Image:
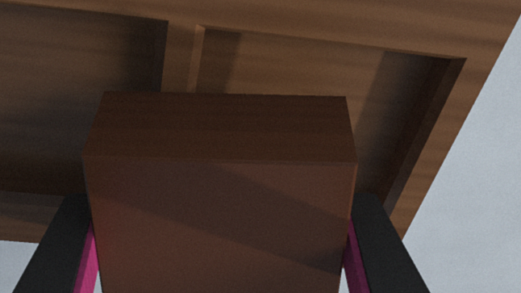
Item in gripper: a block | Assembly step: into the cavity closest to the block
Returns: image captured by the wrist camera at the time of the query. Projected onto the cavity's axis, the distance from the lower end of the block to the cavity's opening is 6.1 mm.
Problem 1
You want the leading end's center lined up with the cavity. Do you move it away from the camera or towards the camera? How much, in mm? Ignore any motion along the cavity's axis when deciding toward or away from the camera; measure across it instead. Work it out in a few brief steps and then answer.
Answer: Leading end at [224, 188], cavity at [302, 145]
Gap along the axis ≈ 6.1 mm
Pushed straight in, it lands at [223, 169]
Its miss has a component of 16.1 px away from the camera
Scale that way ≈ 3.25 px/mm
Offset = 16.1 / 3.25 = 5.0 mm
Final answer: 5.0 mm towards
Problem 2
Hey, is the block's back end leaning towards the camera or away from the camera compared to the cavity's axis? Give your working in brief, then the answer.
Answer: Leading end at [224, 188]
20 mm back along its center line: [219, 247]
If it were straight, that would be at [226, 257]
The difference has a component of 9.2 px towards the camera
At about 3.17 px/mm, that's 9.2 / 3.17 = 2.9 mm
Its back end leans asin(2.9 / 20) = 8° that way, so its leading end points away from the camera
Final answer: towards
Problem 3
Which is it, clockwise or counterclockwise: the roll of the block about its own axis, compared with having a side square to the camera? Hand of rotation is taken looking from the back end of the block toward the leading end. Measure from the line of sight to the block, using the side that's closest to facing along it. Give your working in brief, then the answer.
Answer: Across its leading end, its midline runs from [118, 185] to [330, 191]
Square to the camera, that would run from [118, 180] to [330, 195]
So it's rolled about 3° counterclockwise
Final answer: counterclockwise
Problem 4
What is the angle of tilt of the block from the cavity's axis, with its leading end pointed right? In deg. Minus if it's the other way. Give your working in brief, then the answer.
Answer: Leading end at [224, 188]
20 mm back along its center line: [219, 247]
If it were straight, that would be at [226, 257]
The difference has a component of 5.2 px left
At about 4.91 px/mm, that's 5.2 / 4.91 = 1.1 mm
Its back end leans asin(1.1 / 20) = 3° that way, so its leading end points right
Final answer: 3
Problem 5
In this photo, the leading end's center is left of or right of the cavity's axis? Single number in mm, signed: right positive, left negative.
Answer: -18.3
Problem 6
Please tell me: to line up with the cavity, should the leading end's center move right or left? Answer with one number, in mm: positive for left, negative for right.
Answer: -18.3
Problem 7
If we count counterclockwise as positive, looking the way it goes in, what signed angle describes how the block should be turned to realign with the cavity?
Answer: -9°
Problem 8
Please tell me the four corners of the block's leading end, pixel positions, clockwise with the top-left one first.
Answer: [107, 91], [342, 97], [321, 268], [127, 262]
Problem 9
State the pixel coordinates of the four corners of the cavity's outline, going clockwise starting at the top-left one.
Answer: [205, 34], [454, 64], [375, 230], [176, 212]
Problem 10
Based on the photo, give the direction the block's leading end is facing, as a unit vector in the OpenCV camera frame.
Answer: [0.05, -0.62, 0.78]
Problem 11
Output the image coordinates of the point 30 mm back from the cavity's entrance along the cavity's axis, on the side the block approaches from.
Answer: [318, 248]
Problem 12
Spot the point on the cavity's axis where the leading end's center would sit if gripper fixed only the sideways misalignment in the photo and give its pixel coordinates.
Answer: [305, 164]
